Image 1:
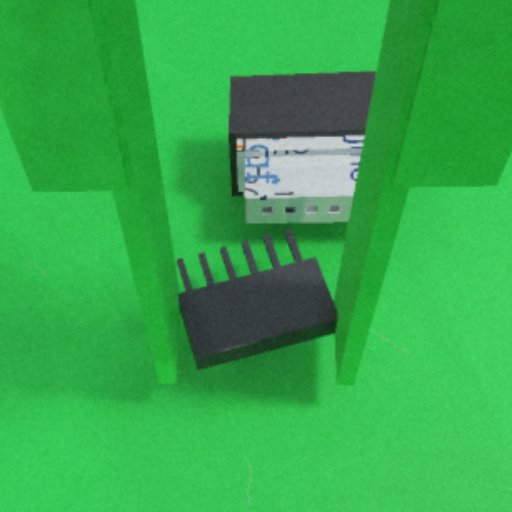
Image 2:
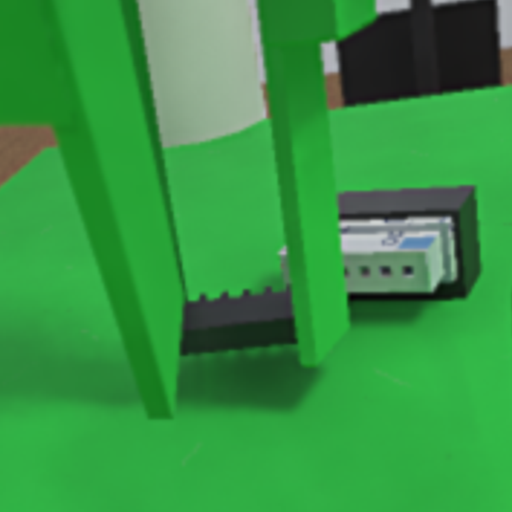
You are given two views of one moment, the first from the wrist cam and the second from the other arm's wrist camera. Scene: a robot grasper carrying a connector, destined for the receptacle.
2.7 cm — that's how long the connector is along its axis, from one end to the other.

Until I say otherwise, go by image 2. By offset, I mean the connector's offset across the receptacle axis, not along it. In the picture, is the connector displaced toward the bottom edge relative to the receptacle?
Yes

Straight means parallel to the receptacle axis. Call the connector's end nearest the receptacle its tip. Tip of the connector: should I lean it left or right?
Right.

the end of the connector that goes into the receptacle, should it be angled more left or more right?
right

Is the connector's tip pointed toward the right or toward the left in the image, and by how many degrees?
Toward the left, 17°

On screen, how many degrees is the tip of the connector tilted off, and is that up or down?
4°, down

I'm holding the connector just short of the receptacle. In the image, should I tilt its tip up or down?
Up

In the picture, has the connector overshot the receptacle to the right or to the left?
It has overshot to the left.
